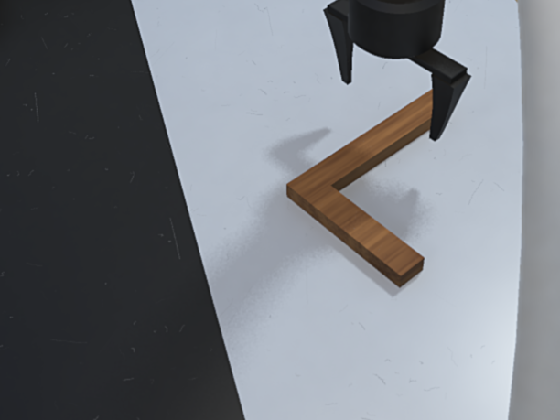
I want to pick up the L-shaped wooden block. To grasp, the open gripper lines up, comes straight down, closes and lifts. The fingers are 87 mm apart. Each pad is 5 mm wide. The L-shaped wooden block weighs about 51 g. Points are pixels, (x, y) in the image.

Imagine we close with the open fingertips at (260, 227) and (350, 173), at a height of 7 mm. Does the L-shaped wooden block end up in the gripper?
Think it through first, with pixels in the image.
Way in: a finger hits the L-shaped wooden block at (348, 165).
Answer: No.
